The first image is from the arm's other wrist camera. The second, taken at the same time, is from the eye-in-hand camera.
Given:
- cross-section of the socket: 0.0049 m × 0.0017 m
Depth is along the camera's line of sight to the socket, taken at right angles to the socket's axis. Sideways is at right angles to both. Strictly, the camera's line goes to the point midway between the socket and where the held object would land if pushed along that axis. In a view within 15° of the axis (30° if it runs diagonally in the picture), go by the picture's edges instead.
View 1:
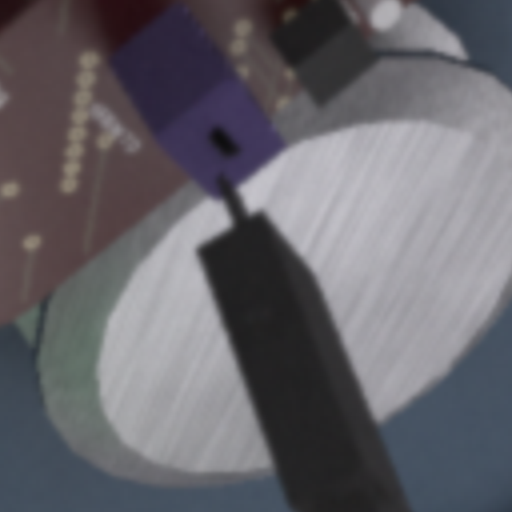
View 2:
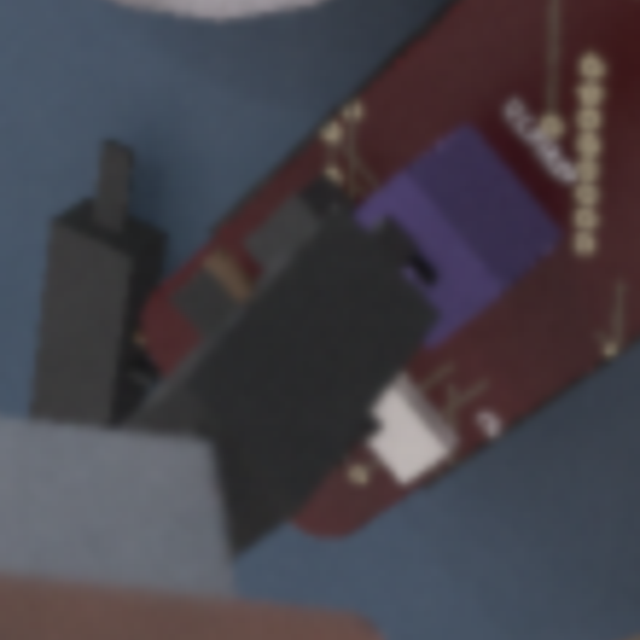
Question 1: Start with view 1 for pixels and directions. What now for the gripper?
Swing the grasped piece's rear end 8° right and 5° farther from the camera, pivoting on its tip. Shift the grasped piece 2.1 mm right and 2.9 mm closer to the camera. Then push it straight in.
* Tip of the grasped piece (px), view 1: [227, 187]
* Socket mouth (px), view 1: [223, 143]
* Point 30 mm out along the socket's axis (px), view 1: [360, 355]
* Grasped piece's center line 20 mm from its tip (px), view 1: [283, 329]
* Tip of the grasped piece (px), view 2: [400, 233]
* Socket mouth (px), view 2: [416, 261]
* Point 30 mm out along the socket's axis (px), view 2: [228, 416]
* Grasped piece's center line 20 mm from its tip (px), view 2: [318, 335]
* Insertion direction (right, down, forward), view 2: [0.60, -0.46, 0.65]
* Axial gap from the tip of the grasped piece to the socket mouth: 2.4 mm
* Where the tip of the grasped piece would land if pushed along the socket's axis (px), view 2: [414, 222]
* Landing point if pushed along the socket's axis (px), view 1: [217, 171]
